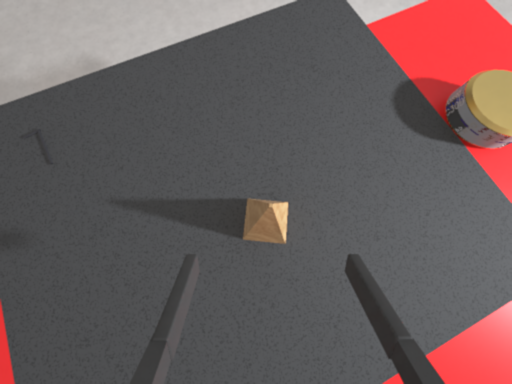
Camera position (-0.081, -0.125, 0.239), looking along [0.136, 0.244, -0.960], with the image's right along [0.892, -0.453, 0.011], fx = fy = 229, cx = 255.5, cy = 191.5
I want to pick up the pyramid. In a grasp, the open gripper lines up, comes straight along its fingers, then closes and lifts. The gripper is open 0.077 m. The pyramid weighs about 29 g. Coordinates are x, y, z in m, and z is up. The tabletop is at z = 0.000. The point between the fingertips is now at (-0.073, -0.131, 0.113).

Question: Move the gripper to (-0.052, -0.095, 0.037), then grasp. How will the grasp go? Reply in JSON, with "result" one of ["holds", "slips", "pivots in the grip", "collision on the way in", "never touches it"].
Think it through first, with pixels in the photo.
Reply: Open fingertips: (225, 212) and (311, 212)
Their height above the table: 0.037 m
Way in: clear.
The fingers overlap it by 0.018 m from their tips.
Width at the pads: 0.023 m
Once gripped, the pads press on it about 15° from head-on.
Weight: about 29 g
Center of mass: (267, 217)
The pads can hold that.
Answer: {"result": "holds"}

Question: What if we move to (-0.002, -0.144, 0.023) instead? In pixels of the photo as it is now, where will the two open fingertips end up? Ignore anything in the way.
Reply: (297, 237) and (379, 237)

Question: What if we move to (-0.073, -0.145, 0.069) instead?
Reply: (221, 280) and (331, 279)

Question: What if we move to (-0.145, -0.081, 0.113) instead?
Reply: (38, 238) and (183, 238)

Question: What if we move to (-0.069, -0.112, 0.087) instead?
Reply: (203, 232) and (320, 231)
